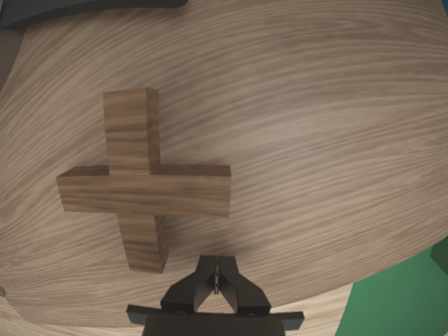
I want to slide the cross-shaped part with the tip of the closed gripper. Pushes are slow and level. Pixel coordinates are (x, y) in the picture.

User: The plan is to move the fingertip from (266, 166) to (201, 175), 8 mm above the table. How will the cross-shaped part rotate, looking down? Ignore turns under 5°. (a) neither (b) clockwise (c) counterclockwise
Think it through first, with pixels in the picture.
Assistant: In the picture, it goes mostly left.
The center of mass is at (138, 188).
The push's line passes through the center of mass.
Pushing left, through the center of mass, slides it with almost no turn.
Answer: a
